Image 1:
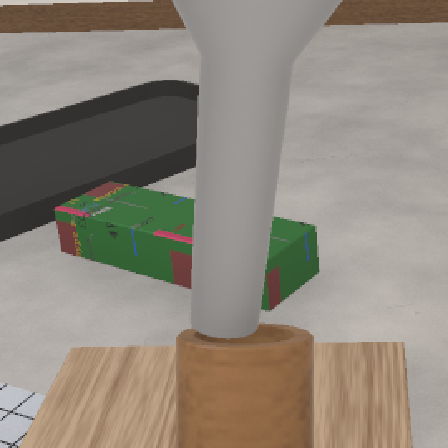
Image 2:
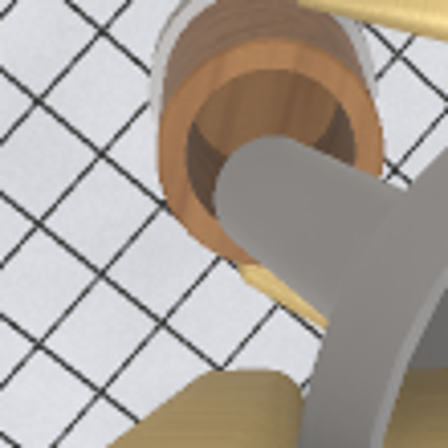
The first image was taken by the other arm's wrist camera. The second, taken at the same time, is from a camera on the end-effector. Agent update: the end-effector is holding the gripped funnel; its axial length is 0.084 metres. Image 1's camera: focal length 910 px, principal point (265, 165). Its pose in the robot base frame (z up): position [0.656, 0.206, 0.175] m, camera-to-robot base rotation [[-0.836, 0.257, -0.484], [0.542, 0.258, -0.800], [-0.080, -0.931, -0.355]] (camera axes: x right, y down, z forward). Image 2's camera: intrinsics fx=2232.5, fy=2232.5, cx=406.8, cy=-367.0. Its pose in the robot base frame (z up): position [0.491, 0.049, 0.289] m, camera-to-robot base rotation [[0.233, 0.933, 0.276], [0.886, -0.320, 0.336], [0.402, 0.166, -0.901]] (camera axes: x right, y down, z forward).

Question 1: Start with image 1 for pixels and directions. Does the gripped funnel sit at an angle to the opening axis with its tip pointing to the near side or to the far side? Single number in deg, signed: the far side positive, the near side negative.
+18
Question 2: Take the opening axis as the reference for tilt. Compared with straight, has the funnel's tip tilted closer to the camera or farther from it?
Farther from the camera.
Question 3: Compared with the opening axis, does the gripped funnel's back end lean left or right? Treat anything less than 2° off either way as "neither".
Right
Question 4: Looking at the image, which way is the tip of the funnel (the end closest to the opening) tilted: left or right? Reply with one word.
left
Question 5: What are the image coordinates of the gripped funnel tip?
(224, 321)
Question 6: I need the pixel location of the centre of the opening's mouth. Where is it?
(244, 334)
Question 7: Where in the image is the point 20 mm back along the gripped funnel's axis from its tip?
(234, 205)
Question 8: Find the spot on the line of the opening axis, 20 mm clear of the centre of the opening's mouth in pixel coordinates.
(244, 209)
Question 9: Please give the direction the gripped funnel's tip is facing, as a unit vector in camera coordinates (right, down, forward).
[-0.09, 0.95, 0.31]
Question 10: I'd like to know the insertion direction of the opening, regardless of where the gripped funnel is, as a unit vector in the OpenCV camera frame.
[0.00, 1.00, 0.00]
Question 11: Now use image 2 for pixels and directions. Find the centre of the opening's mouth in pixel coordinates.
(271, 153)
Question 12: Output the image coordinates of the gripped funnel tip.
(268, 193)
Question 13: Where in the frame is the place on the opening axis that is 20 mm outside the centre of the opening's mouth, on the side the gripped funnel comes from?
(277, 206)
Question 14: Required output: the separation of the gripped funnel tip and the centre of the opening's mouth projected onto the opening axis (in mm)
2
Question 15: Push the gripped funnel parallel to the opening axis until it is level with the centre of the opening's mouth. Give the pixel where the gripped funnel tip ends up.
(268, 187)
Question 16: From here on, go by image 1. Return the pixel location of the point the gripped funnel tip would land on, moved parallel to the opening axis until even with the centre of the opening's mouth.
(224, 334)
